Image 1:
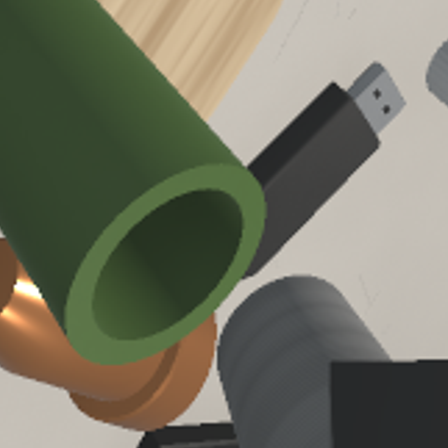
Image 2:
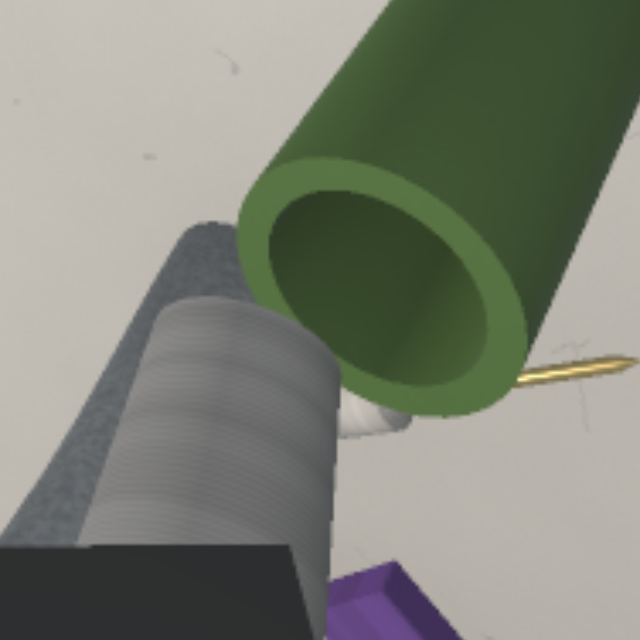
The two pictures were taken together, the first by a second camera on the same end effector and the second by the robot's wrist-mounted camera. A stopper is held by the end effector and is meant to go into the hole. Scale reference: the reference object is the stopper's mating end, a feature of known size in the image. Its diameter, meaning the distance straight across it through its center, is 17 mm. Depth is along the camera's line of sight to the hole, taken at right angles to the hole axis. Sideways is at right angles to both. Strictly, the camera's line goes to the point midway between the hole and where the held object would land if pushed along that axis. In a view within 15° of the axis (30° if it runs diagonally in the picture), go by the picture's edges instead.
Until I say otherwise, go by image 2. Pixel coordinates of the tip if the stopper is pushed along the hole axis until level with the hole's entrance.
(315, 247)
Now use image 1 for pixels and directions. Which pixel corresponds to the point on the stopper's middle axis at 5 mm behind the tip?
(303, 377)
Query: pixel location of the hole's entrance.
(170, 264)
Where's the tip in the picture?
(284, 340)
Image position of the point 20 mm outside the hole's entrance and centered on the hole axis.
(288, 422)
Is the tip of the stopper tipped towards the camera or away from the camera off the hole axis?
Away
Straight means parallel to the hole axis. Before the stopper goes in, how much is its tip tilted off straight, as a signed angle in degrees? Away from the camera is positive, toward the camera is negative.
+18.7°
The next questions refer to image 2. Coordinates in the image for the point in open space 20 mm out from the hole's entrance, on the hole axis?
(263, 475)
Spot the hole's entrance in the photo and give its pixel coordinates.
(373, 288)
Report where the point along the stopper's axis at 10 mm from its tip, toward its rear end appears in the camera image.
(218, 489)
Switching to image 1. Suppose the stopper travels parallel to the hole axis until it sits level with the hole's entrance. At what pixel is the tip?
(212, 250)
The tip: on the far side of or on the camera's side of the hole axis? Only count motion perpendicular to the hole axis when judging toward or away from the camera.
Far side
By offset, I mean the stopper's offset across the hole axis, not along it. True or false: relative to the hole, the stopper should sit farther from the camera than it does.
False
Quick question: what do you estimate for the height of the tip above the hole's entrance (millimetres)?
13
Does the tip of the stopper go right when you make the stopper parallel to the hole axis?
No
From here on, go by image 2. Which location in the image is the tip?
(245, 353)
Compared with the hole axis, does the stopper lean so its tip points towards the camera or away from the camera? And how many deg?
9.4 degrees towards
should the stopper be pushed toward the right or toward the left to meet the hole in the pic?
toward the right
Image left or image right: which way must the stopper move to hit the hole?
Image right
